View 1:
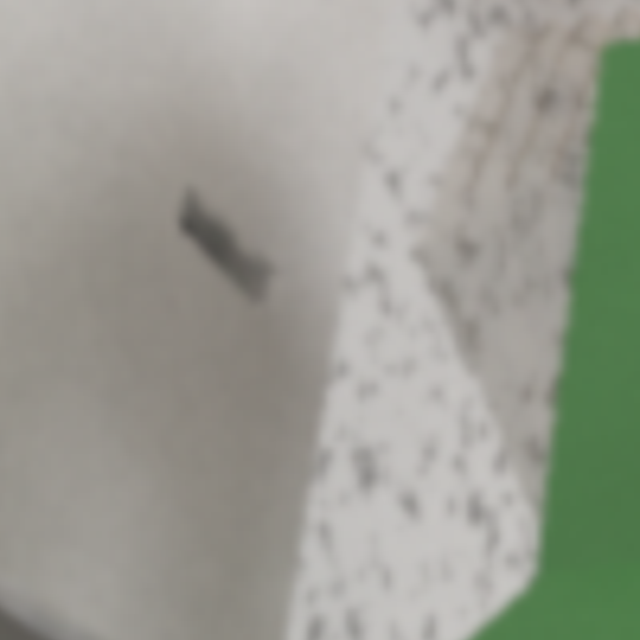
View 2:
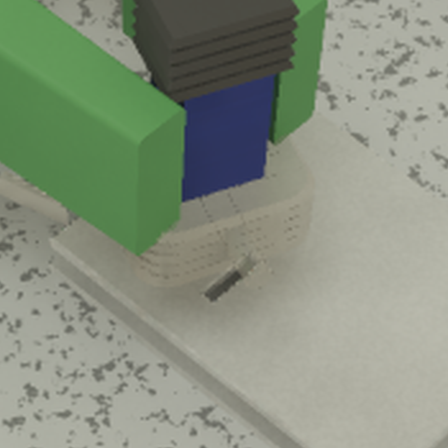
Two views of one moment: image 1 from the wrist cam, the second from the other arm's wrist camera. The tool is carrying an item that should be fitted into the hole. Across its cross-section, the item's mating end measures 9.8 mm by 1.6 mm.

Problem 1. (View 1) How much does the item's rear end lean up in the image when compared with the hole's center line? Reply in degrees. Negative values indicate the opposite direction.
0.0
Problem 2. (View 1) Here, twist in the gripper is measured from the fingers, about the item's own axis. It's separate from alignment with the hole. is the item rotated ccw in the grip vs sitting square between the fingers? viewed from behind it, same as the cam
no
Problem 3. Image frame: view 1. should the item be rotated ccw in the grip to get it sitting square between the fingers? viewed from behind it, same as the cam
yes
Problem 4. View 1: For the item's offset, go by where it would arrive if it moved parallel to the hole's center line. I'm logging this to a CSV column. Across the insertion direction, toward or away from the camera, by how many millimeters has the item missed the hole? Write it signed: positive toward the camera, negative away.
-3
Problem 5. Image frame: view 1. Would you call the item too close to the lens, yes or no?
No
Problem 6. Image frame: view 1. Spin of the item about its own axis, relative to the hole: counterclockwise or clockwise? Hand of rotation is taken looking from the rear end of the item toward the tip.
Clockwise
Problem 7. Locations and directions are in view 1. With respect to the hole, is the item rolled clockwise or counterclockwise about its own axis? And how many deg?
Clockwise, 23.6°
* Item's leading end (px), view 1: [443, 302]
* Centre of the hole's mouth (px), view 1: [230, 251]
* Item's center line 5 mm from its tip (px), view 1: [525, 291]
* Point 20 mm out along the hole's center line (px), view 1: [560, 203]
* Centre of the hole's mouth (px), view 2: [232, 275]
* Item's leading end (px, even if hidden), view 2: [200, 236]
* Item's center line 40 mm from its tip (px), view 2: [213, 33]
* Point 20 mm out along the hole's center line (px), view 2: [240, 185]
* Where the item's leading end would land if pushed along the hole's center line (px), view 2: [197, 285]
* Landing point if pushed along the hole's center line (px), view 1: [262, 327]
